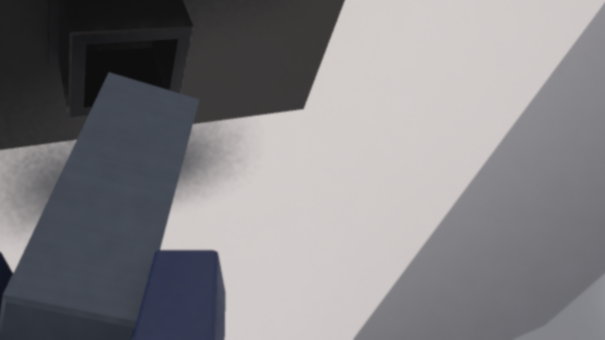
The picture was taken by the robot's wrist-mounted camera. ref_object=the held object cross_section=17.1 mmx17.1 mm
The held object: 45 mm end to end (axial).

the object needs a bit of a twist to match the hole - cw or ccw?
ccw
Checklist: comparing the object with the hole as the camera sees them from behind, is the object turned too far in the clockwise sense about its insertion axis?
Yes
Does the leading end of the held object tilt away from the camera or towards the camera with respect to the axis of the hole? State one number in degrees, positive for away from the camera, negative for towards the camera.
10
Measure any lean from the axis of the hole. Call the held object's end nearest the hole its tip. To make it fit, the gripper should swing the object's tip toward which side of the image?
Left
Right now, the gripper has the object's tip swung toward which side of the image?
Right
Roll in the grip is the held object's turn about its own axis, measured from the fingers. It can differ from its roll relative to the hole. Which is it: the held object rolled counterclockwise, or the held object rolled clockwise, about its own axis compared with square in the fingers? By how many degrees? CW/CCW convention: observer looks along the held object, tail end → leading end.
clockwise, 23 degrees
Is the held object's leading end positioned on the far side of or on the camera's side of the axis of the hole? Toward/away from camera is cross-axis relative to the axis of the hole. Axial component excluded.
camera's side
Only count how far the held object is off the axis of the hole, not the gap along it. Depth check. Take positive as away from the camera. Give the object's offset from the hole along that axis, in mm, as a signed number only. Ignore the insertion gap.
-2.5
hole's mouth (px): [130, 73]
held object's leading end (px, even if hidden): [145, 115]
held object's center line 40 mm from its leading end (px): [75, 309]
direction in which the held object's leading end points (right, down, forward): [0.00, -0.60, 0.80]
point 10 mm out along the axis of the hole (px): [140, 107]
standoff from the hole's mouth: 14.5 mm
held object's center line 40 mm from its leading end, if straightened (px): [201, 306]
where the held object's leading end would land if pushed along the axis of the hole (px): [131, 64]
